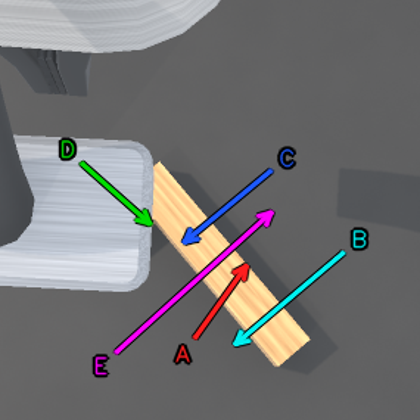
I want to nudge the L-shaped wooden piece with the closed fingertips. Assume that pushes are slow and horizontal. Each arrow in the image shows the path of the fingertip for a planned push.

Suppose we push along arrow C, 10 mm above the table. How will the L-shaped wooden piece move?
It slides, and turns counterclockwise by about 20° (seen from above).
